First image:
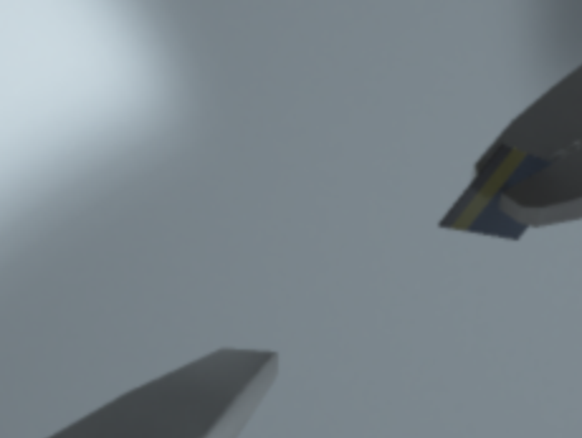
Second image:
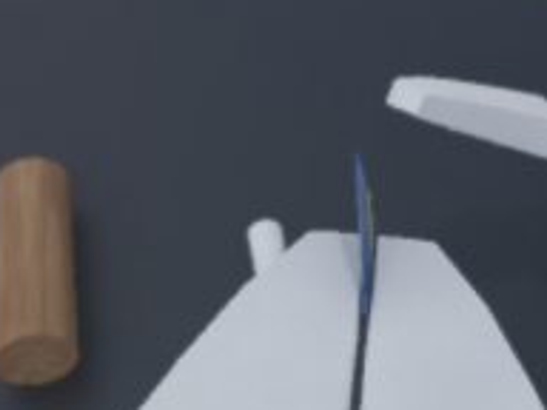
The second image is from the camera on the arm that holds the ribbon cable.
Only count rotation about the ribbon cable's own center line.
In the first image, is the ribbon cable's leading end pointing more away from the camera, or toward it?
Toward

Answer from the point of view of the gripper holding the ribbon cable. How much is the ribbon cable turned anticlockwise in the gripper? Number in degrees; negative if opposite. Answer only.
9

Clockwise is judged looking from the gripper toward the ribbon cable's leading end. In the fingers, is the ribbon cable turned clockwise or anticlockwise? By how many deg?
9° anticlockwise

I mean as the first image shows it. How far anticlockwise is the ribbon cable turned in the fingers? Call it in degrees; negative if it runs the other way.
-9
